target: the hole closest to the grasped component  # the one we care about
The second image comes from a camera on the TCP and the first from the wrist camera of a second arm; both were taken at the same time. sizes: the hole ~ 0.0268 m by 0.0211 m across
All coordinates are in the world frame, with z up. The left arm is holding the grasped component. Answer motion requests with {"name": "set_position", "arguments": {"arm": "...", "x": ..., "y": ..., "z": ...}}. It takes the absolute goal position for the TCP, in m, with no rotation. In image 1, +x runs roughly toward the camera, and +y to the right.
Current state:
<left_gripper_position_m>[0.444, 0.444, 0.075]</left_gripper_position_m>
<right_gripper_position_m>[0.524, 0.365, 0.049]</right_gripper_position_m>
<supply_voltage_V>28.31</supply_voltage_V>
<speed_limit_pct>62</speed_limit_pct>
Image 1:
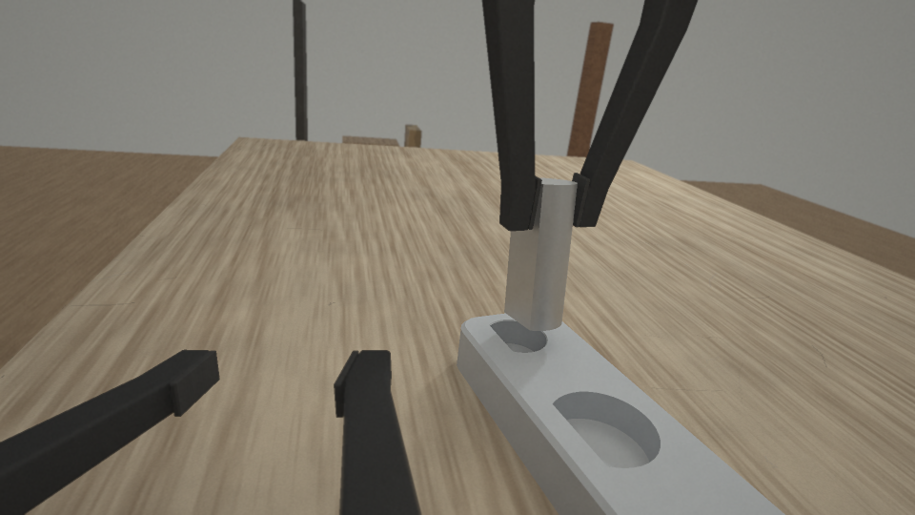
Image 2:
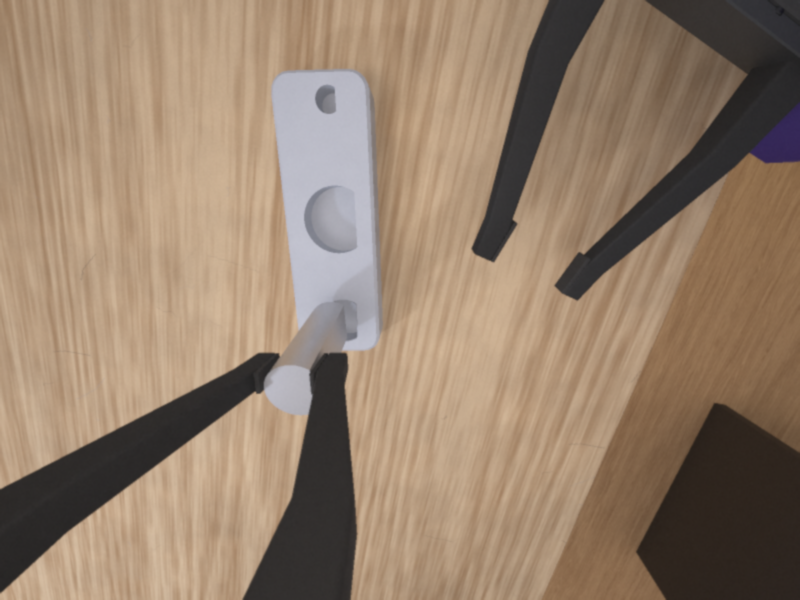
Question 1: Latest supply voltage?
28.31 V
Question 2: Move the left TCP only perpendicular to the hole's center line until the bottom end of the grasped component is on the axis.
{"name": "set_position", "arguments": {"arm": "left", "x": 0.444, "y": 0.439, "z": 0.075}}
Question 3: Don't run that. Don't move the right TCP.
{"name": "set_position", "arguments": {"arm": "right", "x": 0.524, "y": 0.365, "z": 0.049}}
